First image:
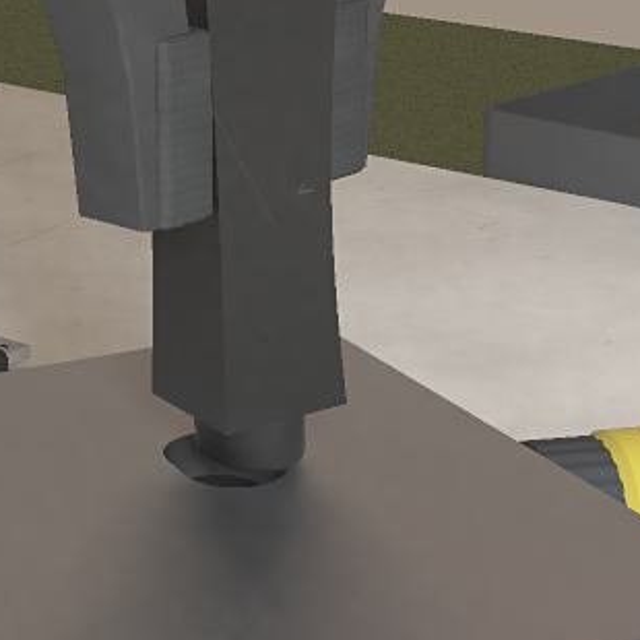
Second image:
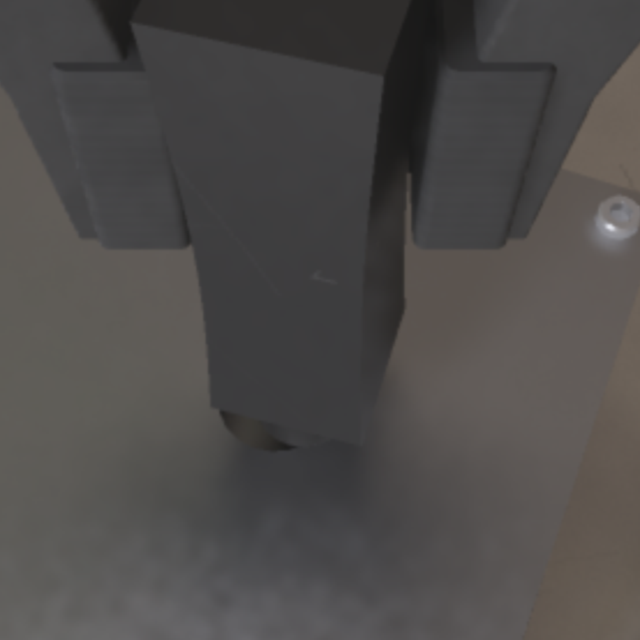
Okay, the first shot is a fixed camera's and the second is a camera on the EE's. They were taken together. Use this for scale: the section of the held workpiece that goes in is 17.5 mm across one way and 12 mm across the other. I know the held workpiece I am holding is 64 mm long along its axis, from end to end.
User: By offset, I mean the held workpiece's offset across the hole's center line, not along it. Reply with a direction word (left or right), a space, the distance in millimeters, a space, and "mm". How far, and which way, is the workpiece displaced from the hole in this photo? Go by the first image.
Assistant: right 3 mm
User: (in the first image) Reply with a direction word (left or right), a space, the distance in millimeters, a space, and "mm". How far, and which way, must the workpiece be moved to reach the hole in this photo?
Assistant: left 3 mm
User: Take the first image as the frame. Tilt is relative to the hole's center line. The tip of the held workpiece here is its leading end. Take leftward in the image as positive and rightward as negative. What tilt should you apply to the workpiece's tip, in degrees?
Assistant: 2°
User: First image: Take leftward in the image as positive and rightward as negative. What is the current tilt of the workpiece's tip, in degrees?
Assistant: -2°
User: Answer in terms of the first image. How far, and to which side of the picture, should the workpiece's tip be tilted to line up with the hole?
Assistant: 2° to the left
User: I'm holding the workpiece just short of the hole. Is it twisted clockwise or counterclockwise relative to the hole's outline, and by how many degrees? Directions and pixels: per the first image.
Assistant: Counterclockwise, 4 degrees.
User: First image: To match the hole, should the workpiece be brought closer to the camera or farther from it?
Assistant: Closer
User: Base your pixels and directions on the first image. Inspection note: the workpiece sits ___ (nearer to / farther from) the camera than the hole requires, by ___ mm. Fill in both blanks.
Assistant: Farther from, 2 mm
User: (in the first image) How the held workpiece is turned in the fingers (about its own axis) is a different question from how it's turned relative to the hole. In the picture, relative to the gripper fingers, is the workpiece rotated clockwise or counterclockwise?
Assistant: It's rotated clockwise.
